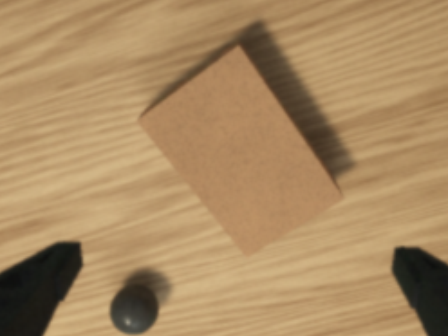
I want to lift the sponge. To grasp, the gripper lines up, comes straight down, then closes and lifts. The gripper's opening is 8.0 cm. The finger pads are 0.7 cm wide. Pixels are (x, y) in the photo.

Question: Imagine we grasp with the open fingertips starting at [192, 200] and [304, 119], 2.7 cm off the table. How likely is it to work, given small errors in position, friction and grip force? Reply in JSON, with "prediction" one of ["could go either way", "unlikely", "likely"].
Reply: {"prediction": "could go either way"}
